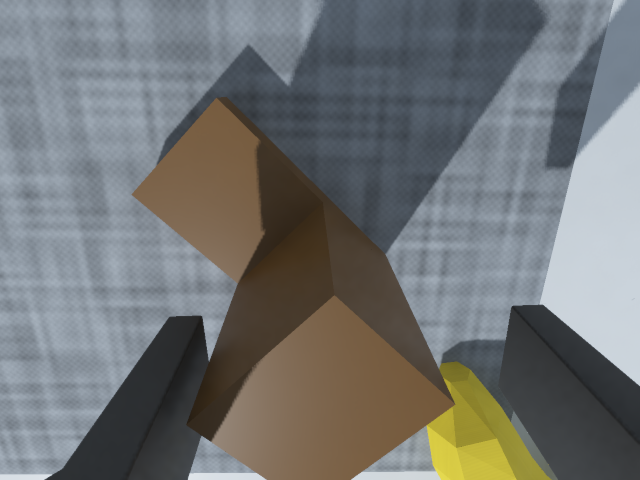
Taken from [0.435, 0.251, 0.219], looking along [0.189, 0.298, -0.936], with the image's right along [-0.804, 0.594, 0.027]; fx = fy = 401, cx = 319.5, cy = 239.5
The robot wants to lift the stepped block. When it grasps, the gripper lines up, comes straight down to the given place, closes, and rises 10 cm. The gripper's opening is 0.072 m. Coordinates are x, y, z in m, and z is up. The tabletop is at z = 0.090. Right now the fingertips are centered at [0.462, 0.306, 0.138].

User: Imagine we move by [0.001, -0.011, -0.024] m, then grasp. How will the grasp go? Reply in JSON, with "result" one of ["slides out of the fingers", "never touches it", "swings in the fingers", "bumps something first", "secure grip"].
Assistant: {"result": "secure grip"}

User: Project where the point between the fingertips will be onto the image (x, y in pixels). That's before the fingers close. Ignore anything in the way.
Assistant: [322, 280]
